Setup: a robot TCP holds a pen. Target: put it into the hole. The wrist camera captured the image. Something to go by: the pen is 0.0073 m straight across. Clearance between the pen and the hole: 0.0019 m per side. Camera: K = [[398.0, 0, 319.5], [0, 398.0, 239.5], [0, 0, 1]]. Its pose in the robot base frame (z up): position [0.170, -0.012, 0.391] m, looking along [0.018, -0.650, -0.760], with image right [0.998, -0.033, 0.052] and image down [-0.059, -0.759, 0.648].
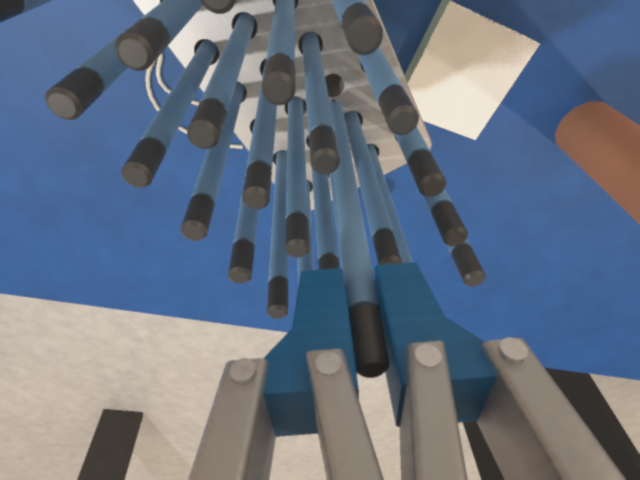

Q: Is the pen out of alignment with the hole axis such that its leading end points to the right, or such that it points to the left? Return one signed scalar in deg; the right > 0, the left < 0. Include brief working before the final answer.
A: Leading end at (333, 99)
50 mm back along its center line: (339, 145)
If it were straight, that would be at (343, 148)
The difference has a component of 2.8 px to the left
At about 2.58 px/mm, that's 2.8 / 2.58 = 1.1 mm
Its tail end leans asin(1.1 / 50) = 1° that way, so its leading end points to the right
Final answer: 1
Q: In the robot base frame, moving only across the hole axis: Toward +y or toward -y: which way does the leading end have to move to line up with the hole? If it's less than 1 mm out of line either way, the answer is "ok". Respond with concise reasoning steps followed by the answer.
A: Move to the right ≈ 1.1 mm, along [0.98, 0.19, 0.00]
Move further from the camera ≈ -6.2 mm, along [0.19, -0.98, 0.00]
y: 1.1 × 0.19 + -6.2 × -0.98 = 6.3 mm
Final answer: +y
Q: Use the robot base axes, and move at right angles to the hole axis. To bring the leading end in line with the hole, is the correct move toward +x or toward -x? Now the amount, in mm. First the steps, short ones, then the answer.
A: Move to the right ≈ 1.1 mm, along [0.98, 0.19, 0.00]
Move further from the camera ≈ -6.2 mm, along [0.19, -0.98, 0.00]
x: 1.1 × 0.98 + -6.2 × 0.19 = -0.1 mm
Final answer: -x, 0.1 mm
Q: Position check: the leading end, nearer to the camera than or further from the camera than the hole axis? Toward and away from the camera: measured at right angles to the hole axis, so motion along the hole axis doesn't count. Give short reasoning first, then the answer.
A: Leading end at (333, 99), hole at (332, 85)
Gap along the axis ≈ 1.3 mm
Pushed straight in, it lands at (333, 98)
Its miss has a component of 12.6 px further from the camera
Scale that way ≈ 2.05 px/mm
Offset = 12.6 / 2.05 = 6.1 mm
Final answer: Further
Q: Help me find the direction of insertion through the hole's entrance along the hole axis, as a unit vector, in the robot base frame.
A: [0.00, 0.00, -1.00]
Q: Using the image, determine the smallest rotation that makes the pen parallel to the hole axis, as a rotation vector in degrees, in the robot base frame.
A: [1, 2, 0]
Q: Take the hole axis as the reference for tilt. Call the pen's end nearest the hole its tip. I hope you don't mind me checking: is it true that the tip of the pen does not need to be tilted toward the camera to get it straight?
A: No
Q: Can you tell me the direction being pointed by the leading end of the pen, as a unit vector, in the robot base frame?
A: [0.03, -0.02, -1.00]
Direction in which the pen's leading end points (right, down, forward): [-0.02, -0.63, 0.78]
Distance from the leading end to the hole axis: 6.2 mm
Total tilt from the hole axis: 2°
